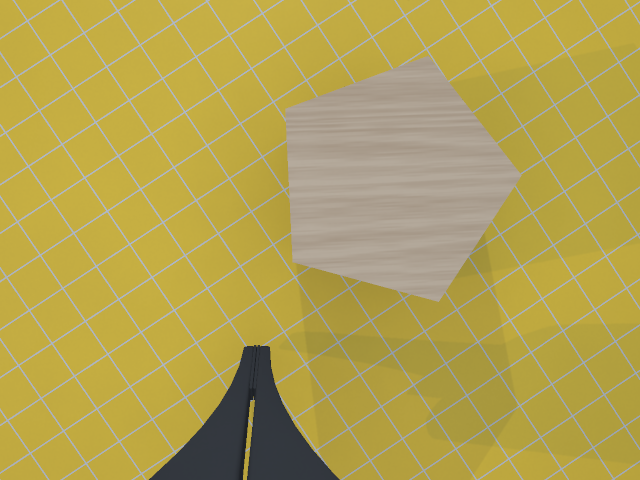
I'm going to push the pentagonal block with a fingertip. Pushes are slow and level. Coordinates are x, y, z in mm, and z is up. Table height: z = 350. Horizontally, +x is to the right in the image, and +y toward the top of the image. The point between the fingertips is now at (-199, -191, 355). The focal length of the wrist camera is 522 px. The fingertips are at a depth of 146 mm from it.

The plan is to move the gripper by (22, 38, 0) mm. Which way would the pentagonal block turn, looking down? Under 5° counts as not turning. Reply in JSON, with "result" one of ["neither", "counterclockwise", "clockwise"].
{"result": "clockwise"}

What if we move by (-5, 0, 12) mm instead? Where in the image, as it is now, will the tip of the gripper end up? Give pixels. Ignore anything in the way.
(234, 360)

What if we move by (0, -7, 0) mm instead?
(257, 376)

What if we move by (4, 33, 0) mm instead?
(272, 233)
